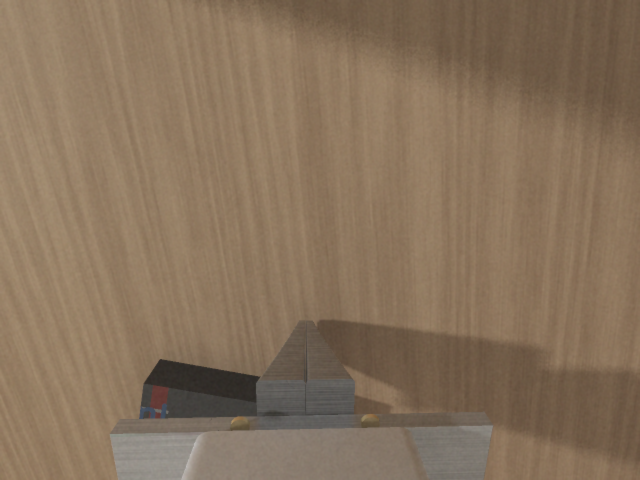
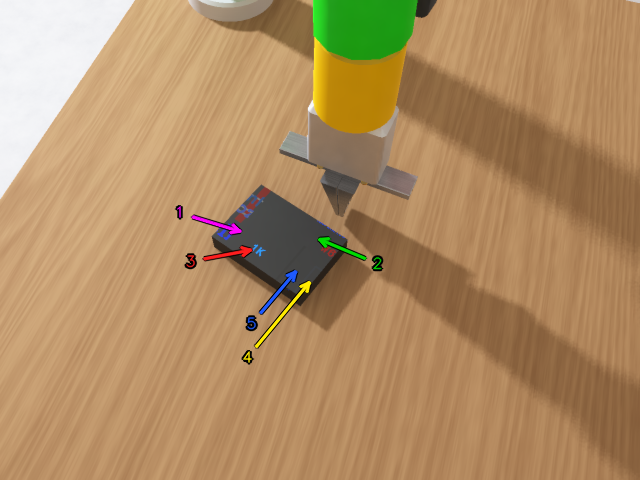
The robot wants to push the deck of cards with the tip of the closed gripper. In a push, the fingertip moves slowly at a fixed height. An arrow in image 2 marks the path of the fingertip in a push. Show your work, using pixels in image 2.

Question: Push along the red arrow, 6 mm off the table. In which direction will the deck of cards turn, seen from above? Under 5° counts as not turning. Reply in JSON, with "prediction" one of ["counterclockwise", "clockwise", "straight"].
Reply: Center of mass: (280, 243)
Path: (204, 258) to (250, 250)
The line of the push goes through the center of mass.
The fingertip meets that side 41° from head-on, so it slides along it, and the force ends up left of the center of mass.
That turns it clockwise.
Answer: {"prediction": "clockwise"}
